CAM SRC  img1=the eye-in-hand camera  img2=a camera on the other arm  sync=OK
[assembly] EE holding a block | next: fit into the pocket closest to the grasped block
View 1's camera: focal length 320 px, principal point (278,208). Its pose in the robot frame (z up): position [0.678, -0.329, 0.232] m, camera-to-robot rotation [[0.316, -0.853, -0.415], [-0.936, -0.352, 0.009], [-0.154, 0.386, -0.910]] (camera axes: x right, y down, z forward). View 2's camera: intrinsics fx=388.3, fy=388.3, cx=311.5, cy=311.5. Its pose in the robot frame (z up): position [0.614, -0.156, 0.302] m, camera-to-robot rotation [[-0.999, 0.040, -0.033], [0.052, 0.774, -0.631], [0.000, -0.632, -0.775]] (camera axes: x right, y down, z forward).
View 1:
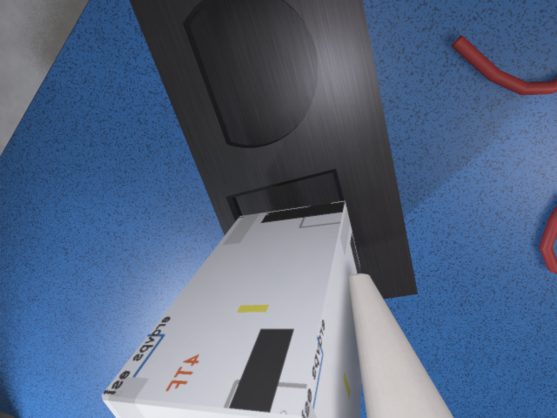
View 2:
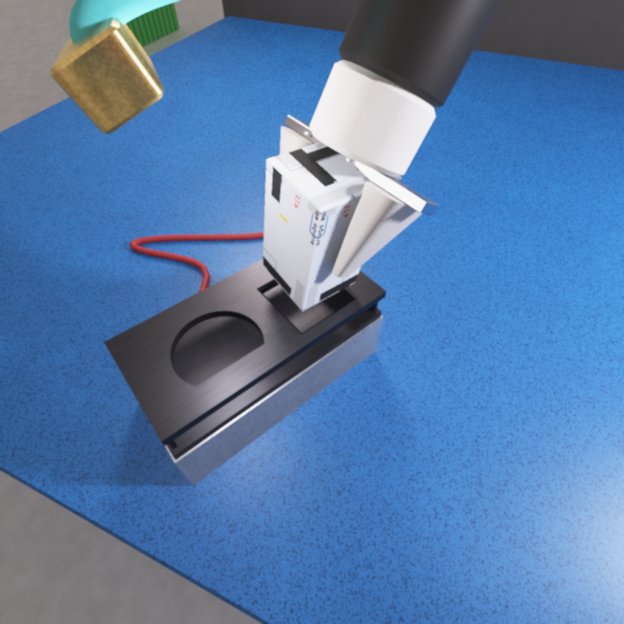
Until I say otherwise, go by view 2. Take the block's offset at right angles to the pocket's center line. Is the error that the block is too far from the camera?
Yes
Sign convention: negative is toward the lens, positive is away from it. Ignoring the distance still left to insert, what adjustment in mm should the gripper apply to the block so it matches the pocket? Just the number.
-6
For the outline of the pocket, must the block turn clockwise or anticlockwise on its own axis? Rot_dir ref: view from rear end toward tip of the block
Anticlockwise
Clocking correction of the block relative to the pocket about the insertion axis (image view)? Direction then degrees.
CCW 2 deg
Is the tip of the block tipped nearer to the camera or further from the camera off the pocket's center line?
Further
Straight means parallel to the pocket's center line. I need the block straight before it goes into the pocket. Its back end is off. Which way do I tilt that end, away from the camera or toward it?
Away from the camera.
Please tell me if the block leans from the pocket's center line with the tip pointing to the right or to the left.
Left
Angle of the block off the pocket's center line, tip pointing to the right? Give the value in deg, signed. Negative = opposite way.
-7
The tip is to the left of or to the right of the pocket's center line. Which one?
Right
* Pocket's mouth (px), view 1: (294,234)
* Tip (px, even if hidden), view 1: (303,254)
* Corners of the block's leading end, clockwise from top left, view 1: (242,216), (343,201), (364,291), (271,295)
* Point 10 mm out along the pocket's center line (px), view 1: (292,244)
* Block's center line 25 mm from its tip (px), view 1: (290,293)
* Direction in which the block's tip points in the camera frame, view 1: [0.27, -0.46, 0.85]
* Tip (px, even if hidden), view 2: (309,274)
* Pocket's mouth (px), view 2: (307,292)
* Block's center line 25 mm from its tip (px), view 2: (313,248)
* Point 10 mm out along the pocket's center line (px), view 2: (307,282)
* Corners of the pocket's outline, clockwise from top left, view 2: (260,289), (312,259), (355,296), (301,331)
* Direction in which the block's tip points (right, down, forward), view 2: [-0.13, 0.57, 0.81]
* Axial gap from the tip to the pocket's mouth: 0.012 m
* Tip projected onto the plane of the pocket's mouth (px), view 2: (309,286)
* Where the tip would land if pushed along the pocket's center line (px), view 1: (305,241)
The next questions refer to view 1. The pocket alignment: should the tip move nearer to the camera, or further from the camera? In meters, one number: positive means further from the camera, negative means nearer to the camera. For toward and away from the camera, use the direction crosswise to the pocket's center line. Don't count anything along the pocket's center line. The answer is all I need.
-0.003
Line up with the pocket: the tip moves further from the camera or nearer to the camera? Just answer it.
Nearer
